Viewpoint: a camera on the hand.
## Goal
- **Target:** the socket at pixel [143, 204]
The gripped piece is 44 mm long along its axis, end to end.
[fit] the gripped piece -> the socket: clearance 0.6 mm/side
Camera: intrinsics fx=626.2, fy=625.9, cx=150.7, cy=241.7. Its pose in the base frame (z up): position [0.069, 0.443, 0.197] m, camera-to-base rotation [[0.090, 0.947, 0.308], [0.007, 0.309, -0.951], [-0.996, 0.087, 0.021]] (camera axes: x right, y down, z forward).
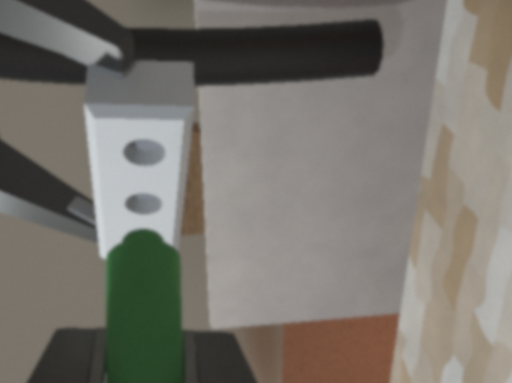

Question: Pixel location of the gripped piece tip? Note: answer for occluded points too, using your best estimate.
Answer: [142, 241]
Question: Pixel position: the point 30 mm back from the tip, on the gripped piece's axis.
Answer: [144, 372]
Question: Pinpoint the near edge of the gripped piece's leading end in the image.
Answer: [143, 228]
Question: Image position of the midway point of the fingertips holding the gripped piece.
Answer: [144, 338]
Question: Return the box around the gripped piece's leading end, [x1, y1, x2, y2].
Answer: [122, 228, 163, 253]
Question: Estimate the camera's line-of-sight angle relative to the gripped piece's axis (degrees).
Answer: 53°
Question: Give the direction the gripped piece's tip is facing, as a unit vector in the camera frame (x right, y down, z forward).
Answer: [-0.02, -0.80, 0.60]
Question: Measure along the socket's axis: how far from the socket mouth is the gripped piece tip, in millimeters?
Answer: 27.8 mm
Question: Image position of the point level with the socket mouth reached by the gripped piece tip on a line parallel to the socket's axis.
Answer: [145, 138]
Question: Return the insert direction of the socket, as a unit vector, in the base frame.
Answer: [-0.66, -0.75, -0.08]
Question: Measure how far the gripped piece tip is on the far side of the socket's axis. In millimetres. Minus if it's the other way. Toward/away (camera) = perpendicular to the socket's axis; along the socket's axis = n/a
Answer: -27.2
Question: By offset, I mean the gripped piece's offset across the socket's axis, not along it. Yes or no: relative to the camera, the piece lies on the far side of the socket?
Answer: No
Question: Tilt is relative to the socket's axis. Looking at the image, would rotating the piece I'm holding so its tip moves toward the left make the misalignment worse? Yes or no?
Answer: Yes
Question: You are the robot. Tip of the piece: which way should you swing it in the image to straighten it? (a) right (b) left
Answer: a
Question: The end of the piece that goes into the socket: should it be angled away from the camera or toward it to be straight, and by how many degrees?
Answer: Toward the camera, 7°
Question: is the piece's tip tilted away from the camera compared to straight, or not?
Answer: yes
